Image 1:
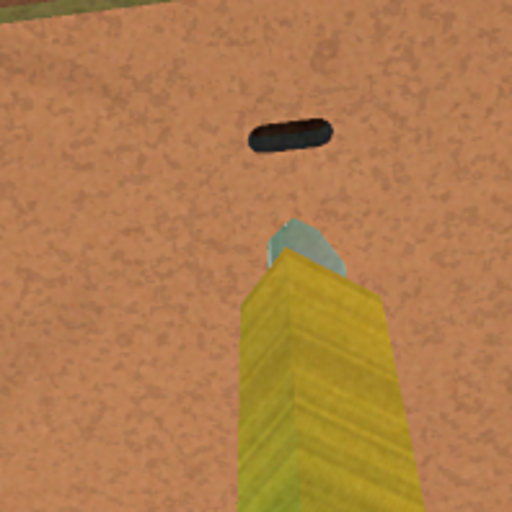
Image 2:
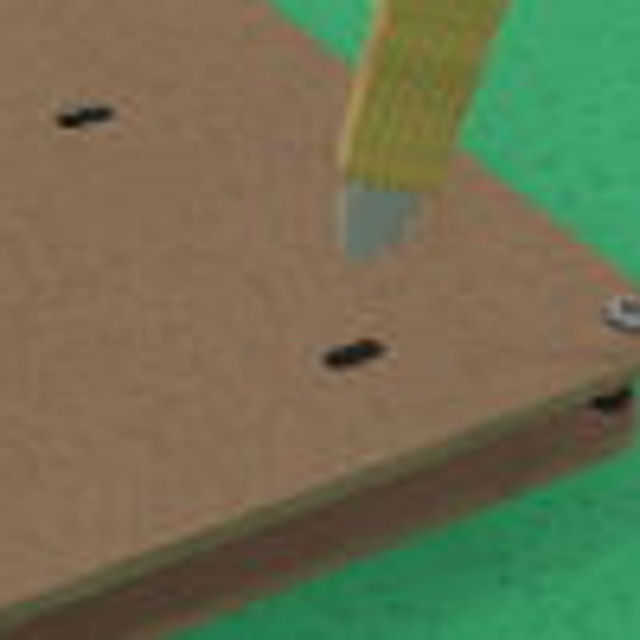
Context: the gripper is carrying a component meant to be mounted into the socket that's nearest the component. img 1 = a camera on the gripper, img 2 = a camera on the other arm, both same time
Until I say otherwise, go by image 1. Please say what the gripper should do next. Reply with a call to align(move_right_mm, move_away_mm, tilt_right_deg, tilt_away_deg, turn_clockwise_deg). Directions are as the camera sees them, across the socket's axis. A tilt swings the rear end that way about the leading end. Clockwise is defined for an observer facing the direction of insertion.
align(0.2, -1.8, 2, 3, -37)
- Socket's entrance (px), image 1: [290, 136]
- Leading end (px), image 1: [303, 229]
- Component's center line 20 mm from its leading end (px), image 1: [319, 392]
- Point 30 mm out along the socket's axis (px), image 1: [331, 382]
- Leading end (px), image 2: [361, 254]
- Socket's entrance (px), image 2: [354, 354]
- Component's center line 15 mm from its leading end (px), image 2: [404, 115]
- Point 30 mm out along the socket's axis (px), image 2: [418, 72]
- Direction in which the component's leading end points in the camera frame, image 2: [-0.18, 0.81, 0.56]
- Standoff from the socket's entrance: 10.0 mm
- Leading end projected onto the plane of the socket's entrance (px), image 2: [341, 343]
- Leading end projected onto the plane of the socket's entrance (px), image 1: [291, 155]
